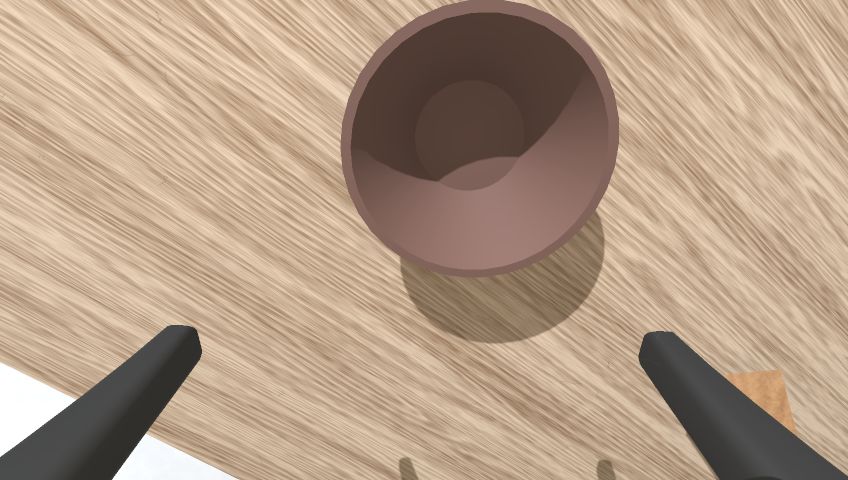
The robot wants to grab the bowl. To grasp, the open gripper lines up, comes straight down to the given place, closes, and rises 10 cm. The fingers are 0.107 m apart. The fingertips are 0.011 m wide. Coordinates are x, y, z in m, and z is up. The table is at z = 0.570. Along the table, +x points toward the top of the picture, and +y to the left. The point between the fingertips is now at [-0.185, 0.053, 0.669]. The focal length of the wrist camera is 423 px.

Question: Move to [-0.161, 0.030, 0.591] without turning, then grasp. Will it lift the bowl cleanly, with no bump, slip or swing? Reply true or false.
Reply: true

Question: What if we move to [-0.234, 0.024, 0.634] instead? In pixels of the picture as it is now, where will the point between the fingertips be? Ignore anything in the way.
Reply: [499, 389]

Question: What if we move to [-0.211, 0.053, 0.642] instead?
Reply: [421, 356]
